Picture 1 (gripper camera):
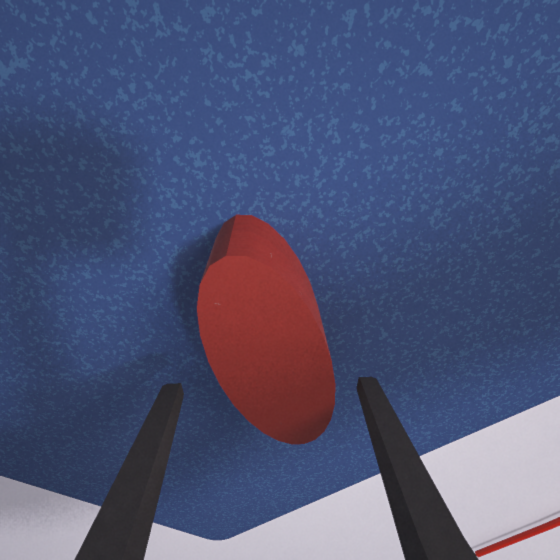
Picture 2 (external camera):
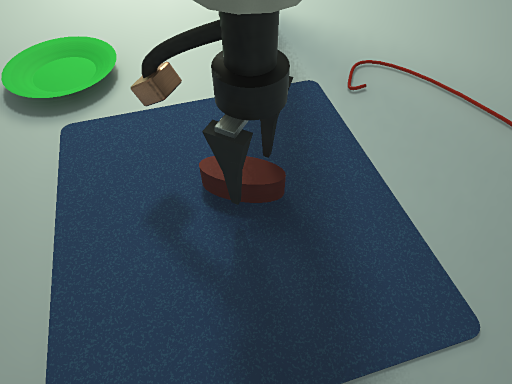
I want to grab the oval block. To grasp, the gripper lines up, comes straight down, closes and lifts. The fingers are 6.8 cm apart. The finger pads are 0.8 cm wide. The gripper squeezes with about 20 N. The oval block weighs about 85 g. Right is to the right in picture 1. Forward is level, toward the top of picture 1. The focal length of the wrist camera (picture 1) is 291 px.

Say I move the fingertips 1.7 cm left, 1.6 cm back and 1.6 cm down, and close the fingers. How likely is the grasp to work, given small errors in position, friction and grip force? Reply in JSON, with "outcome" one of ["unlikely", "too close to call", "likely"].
{"outcome": "unlikely"}

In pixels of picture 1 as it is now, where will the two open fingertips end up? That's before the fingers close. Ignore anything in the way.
(158, 383) and (306, 378)

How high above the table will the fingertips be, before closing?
1.0 cm

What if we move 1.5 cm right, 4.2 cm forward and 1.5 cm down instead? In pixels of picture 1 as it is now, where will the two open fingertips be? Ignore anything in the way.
(215, 274) and (404, 270)
